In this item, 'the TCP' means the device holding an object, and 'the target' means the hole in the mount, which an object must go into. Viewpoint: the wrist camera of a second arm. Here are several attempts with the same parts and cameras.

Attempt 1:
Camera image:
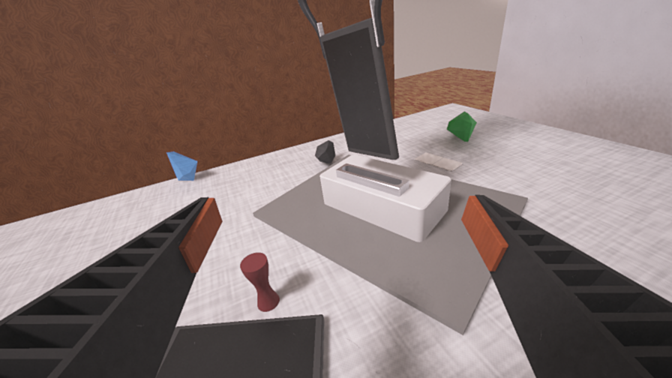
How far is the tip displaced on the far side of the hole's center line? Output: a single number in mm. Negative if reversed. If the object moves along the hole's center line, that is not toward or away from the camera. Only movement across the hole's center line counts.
4.0
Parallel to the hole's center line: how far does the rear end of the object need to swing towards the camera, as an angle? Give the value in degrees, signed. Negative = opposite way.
2.9
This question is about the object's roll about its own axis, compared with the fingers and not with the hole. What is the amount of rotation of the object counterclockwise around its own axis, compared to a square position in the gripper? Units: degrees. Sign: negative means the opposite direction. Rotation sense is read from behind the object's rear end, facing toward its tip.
0.8
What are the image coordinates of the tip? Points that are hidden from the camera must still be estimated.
(371, 154)
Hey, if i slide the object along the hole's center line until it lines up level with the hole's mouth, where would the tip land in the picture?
(372, 172)

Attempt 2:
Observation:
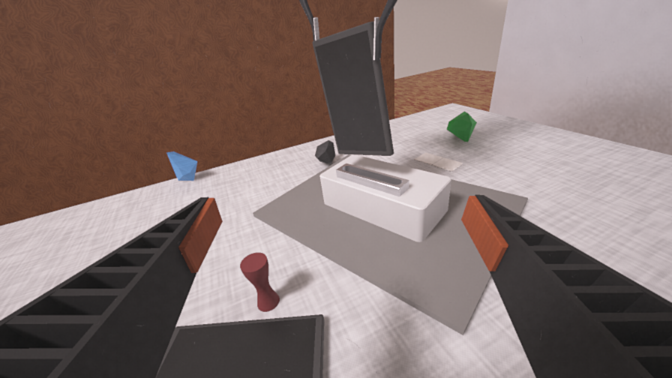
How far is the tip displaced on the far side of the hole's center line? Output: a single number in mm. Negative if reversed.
13.8
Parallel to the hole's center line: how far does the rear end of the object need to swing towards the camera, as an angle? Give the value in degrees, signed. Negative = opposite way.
5.7
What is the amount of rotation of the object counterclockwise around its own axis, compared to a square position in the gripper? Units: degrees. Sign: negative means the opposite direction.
6.7
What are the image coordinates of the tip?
(364, 153)
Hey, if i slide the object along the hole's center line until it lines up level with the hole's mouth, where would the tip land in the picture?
(365, 168)

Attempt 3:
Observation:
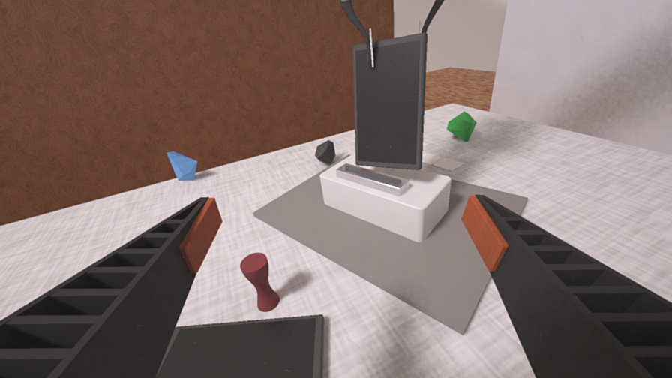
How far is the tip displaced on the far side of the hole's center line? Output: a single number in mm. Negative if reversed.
-4.0
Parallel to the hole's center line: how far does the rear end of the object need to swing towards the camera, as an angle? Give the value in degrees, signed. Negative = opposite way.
16.0
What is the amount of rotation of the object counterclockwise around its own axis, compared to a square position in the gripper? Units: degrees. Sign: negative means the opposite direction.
-21.8
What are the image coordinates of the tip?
(386, 167)
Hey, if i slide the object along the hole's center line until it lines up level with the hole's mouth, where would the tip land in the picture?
(387, 175)

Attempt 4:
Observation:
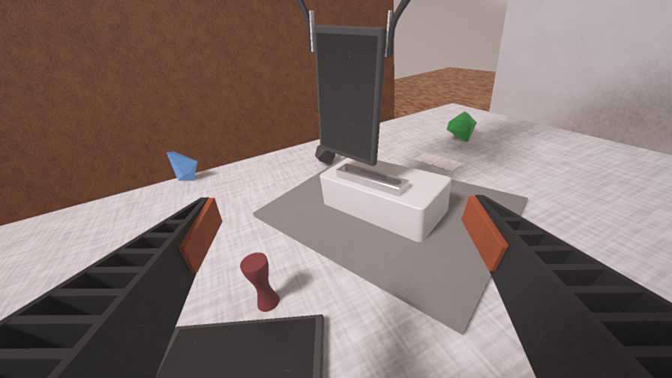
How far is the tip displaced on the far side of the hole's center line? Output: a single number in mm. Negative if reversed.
5.8
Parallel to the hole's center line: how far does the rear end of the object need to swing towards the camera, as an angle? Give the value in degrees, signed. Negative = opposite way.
-2.6
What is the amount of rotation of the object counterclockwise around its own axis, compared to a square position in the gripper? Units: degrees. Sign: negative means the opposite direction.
-6.3
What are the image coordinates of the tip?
(347, 155)
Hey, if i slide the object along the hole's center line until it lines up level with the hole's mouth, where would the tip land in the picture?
(348, 173)

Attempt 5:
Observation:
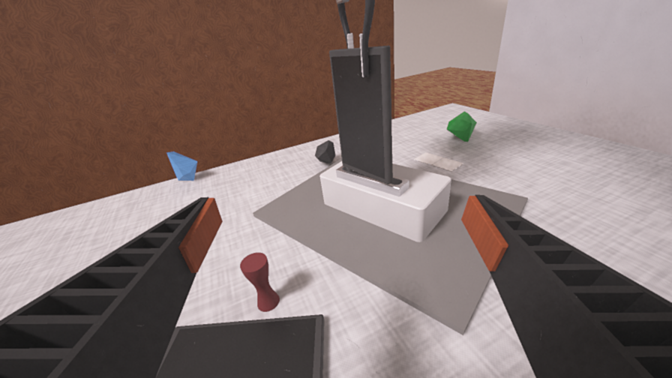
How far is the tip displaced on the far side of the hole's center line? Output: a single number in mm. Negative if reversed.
-4.8
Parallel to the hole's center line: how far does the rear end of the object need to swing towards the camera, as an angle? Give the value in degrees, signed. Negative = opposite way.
2.1
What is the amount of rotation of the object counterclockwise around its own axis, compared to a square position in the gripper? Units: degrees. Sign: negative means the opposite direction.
23.1
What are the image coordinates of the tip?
(365, 173)
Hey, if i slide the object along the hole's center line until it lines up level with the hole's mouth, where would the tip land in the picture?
(365, 177)

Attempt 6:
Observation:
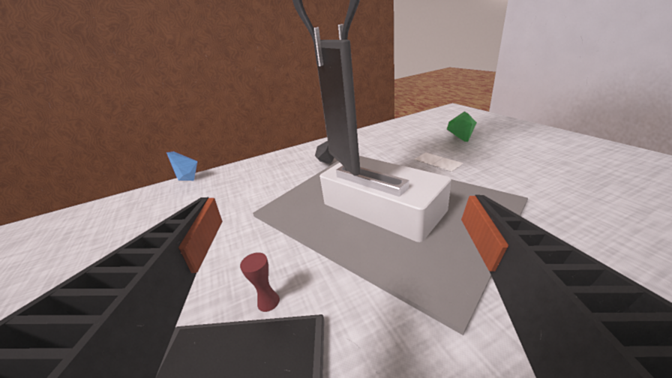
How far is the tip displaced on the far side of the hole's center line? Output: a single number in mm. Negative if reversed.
9.8
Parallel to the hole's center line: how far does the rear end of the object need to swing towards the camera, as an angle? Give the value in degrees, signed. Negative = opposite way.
0.0
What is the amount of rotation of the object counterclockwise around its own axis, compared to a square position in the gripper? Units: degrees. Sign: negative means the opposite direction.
-26.9
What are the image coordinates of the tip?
(343, 162)
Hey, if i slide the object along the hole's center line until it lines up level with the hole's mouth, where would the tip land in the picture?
(344, 172)

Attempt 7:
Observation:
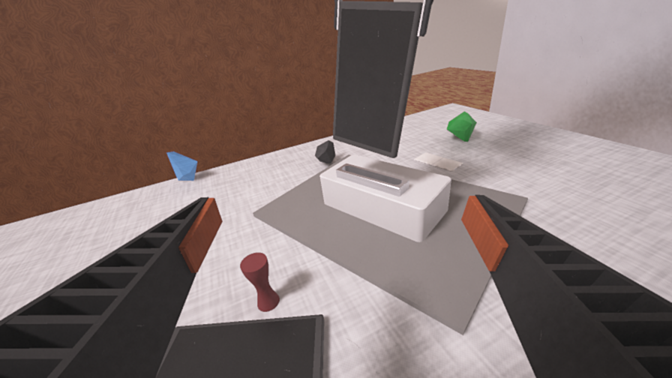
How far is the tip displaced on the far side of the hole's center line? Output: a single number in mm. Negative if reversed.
-9.0
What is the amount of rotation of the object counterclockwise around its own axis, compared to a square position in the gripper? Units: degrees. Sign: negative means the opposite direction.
0.0
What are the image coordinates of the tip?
(363, 147)
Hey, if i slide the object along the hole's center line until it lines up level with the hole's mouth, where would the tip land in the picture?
(365, 179)

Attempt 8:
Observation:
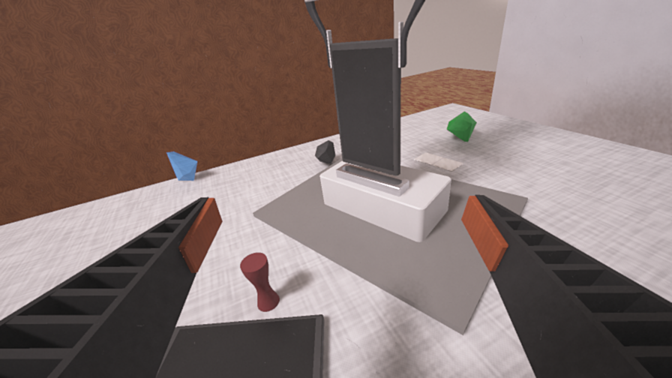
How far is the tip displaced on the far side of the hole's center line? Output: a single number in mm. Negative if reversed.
0.0
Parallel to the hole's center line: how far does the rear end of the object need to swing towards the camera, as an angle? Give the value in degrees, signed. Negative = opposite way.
0.0
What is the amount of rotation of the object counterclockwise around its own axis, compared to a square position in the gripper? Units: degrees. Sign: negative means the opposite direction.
0.0
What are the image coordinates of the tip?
(369, 167)
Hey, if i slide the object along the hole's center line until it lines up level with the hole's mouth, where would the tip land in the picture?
(370, 174)
